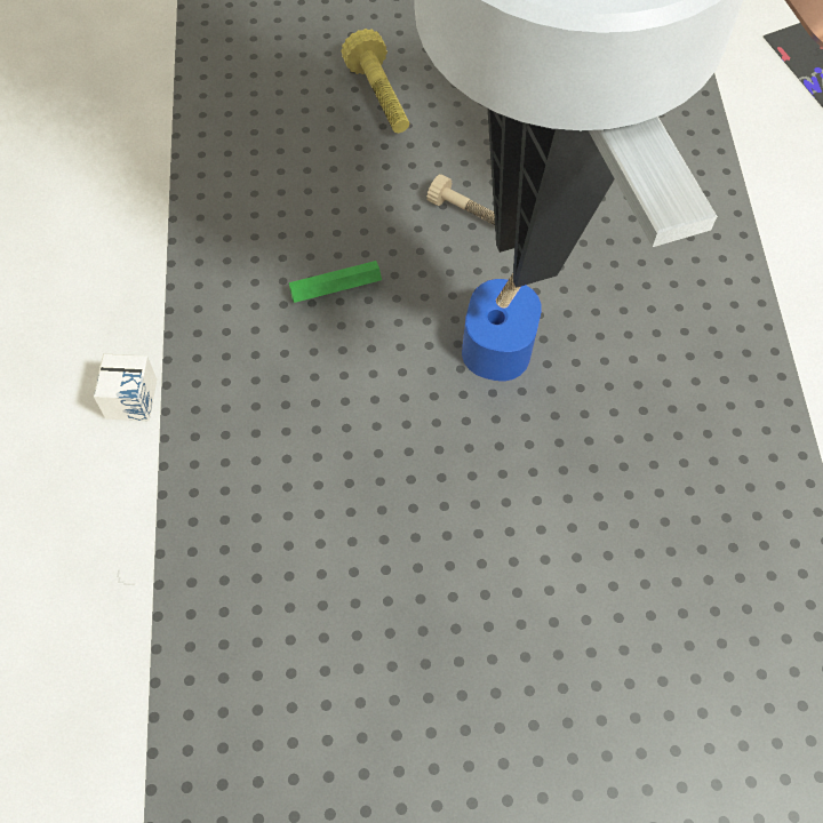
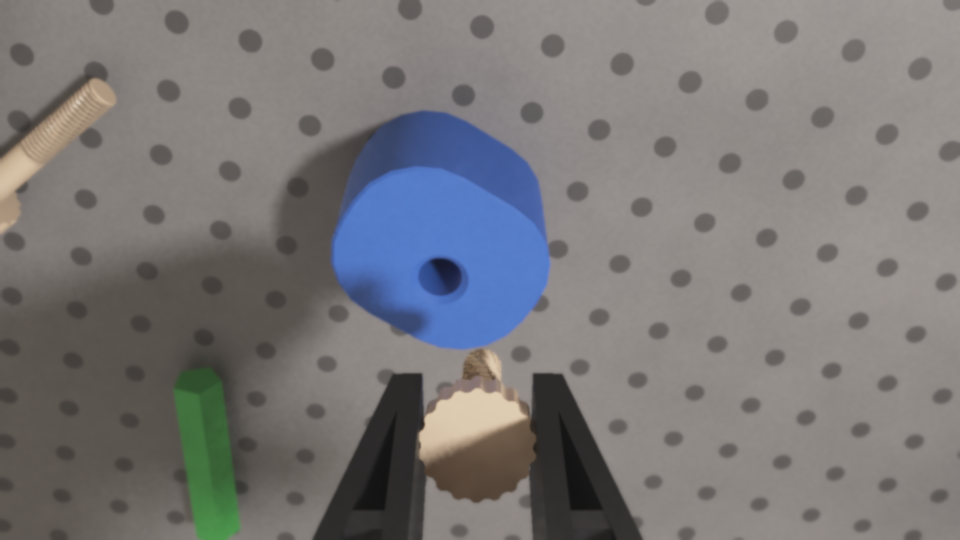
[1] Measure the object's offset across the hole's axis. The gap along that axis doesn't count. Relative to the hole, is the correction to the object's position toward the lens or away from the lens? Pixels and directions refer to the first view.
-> Away from the lens
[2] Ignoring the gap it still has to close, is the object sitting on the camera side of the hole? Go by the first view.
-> Yes
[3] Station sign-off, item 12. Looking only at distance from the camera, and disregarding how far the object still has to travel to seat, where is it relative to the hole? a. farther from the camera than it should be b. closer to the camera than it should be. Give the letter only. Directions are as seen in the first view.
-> b
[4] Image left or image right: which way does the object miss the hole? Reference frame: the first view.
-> Image right
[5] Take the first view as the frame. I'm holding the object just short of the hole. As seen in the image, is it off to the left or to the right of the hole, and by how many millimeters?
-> To the right, 1.1 mm
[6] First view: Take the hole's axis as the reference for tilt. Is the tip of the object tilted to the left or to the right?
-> The tip is tilted to the left.
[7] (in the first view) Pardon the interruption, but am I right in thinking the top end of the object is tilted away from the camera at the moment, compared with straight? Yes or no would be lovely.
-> Yes
